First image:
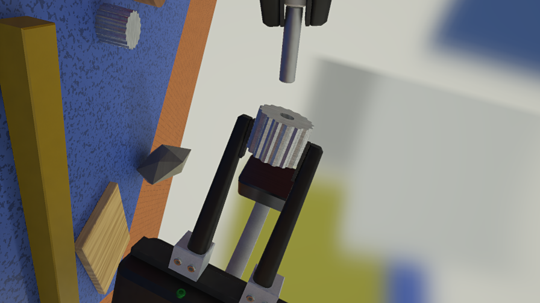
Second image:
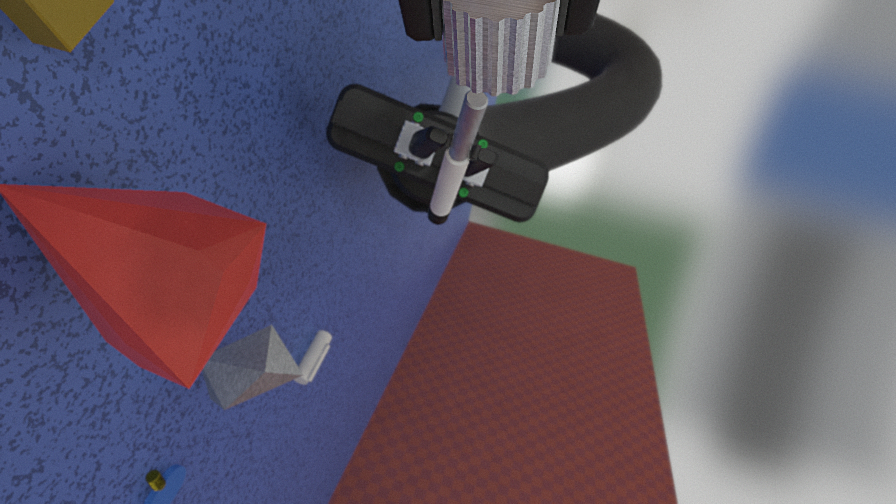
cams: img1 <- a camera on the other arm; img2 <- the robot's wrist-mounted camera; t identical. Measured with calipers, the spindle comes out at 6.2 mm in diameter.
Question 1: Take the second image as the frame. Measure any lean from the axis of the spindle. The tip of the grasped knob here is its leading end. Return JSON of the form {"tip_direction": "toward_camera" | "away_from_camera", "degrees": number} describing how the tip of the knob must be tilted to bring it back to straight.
{"tip_direction": "away_from_camera", "degrees": 6.1}

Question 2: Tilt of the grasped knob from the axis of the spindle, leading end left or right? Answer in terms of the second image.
Right

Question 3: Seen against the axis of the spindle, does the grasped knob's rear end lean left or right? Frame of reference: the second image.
Left

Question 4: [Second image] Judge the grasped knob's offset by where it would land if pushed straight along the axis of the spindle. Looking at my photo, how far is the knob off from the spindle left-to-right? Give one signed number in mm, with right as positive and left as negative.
+1.6 mm

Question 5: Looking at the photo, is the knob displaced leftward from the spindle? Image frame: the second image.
No
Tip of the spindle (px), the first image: (286, 81)
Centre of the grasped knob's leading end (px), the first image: (286, 116)
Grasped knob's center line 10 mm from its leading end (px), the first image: (278, 137)
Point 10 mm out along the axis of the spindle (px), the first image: (284, 105)
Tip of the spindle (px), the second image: (476, 98)
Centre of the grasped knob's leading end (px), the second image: (497, 58)
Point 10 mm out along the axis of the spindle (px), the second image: (485, 71)
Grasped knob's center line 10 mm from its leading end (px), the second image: (498, 19)
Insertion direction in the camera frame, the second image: [-0.16, 0.35, 0.92]
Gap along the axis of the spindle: 14.7 mm
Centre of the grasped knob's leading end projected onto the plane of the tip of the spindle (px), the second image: (483, 99)
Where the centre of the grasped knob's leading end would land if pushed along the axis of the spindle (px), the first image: (290, 81)
